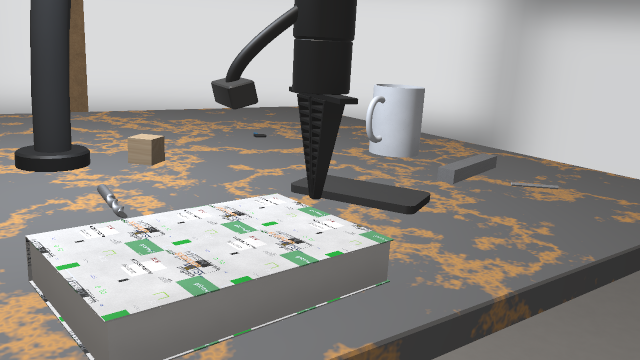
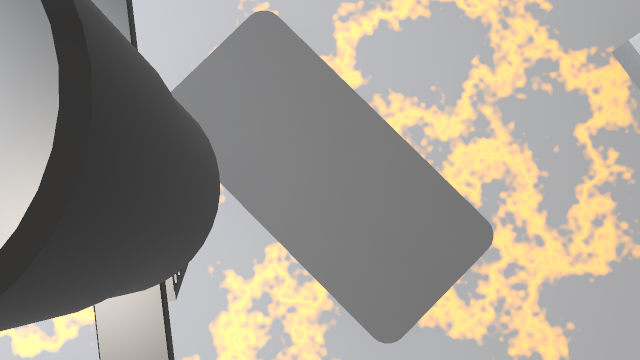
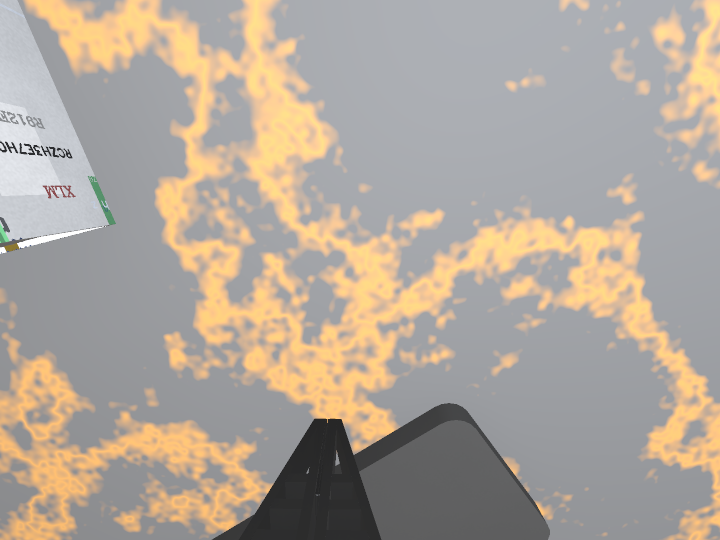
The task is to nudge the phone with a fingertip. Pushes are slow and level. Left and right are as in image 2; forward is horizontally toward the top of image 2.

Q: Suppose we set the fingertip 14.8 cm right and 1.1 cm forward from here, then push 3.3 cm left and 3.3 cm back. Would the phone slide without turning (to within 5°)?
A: No
